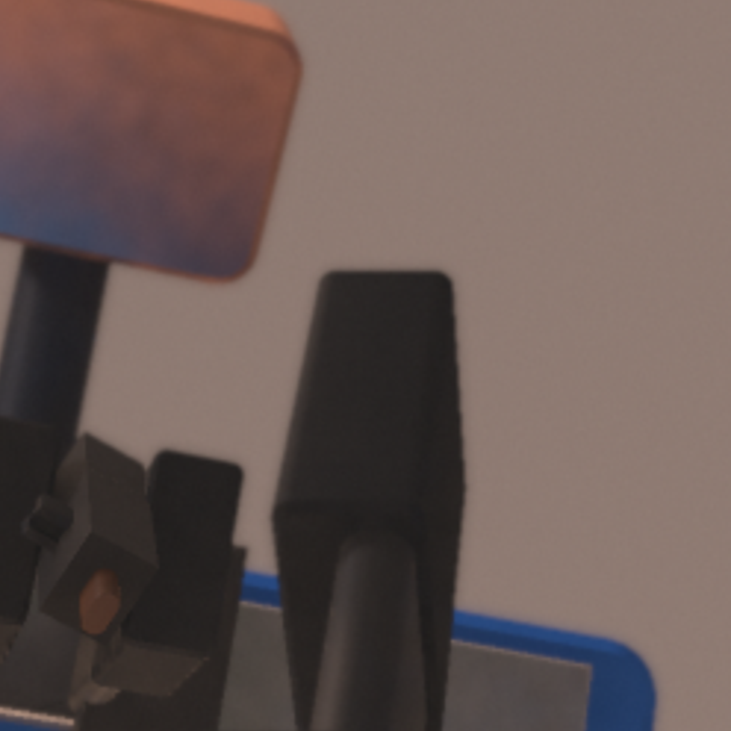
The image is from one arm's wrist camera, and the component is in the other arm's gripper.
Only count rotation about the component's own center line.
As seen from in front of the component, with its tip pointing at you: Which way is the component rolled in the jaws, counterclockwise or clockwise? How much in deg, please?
19.2 degrees clockwise
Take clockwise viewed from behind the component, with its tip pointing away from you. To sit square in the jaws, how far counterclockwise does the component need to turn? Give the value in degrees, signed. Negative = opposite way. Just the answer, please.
-19.2
